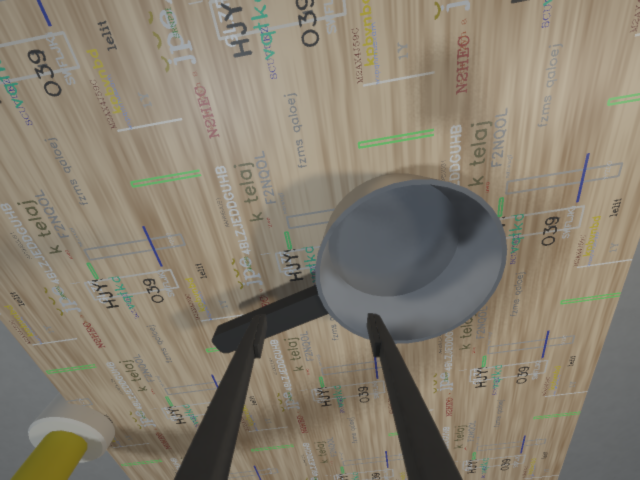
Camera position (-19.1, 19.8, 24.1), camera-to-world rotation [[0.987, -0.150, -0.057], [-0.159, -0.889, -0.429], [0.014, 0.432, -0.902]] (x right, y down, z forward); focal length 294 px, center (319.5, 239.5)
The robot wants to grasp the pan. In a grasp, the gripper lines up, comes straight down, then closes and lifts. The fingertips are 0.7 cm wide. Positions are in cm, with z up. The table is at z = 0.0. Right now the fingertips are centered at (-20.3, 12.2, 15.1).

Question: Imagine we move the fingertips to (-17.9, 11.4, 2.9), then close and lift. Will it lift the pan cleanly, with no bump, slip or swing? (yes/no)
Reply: no
